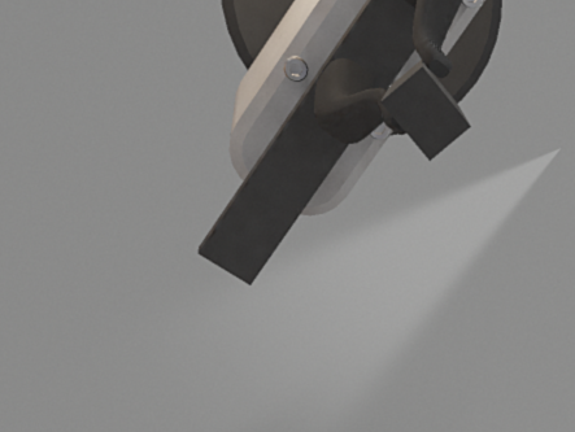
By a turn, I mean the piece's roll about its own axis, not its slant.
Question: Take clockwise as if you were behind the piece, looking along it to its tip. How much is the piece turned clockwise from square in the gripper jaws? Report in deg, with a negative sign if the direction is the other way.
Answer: -14
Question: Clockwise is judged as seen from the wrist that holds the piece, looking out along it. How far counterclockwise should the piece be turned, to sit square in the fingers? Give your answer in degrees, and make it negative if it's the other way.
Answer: -14
